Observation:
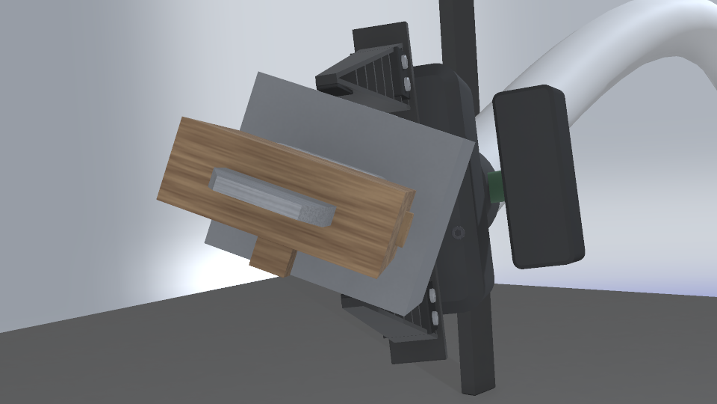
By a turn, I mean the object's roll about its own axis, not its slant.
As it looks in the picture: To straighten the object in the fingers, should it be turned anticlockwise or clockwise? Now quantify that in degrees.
26 deg anticlockwise
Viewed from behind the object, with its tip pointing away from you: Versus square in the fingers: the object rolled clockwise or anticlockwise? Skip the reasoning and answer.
anticlockwise
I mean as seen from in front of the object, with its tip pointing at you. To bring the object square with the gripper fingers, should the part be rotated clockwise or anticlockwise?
anticlockwise
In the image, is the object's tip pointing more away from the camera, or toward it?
toward
